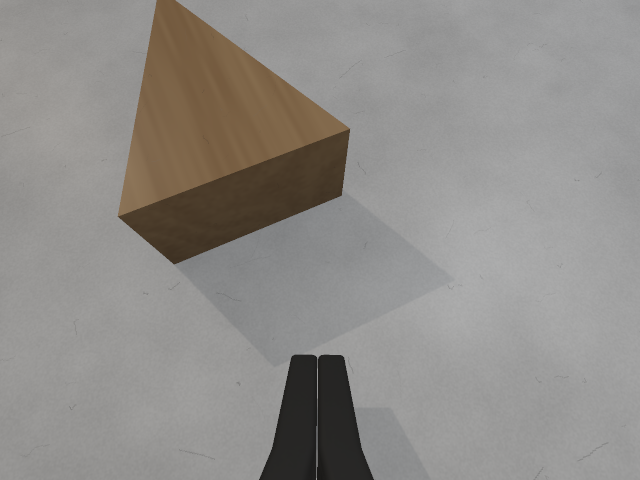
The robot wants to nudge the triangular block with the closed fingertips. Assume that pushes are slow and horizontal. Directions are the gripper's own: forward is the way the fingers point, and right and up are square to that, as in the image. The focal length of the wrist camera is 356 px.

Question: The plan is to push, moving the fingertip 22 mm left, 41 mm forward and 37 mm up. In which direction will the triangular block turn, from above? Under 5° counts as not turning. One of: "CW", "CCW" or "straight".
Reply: straight

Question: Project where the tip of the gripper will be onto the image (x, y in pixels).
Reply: [250, 195]
